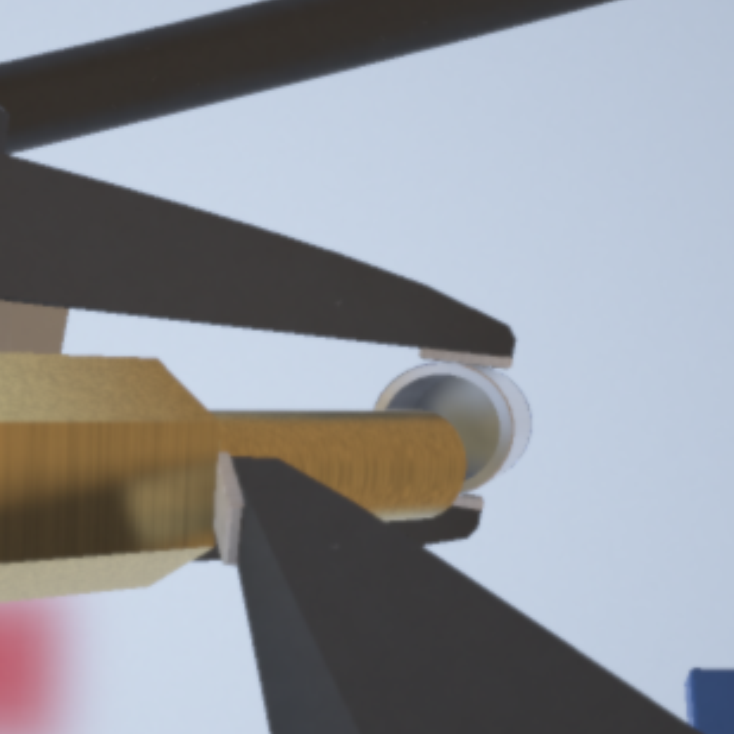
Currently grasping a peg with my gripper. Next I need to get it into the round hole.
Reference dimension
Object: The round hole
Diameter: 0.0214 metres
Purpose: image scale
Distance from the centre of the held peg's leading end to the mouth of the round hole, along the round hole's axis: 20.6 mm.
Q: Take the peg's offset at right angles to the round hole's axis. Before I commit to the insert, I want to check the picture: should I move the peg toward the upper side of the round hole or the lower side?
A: Move it toward the upper side in the picture.

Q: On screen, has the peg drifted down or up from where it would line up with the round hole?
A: Down

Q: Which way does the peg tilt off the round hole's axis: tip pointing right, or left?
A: right

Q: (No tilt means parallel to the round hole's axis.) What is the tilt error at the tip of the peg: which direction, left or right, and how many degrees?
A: Right, 29°

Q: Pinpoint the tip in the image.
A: [419, 464]

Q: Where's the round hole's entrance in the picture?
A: [438, 430]

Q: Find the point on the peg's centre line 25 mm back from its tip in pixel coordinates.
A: [312, 468]

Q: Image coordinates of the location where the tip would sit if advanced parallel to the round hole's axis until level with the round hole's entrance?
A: [441, 457]

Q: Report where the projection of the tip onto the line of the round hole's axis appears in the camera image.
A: [416, 434]
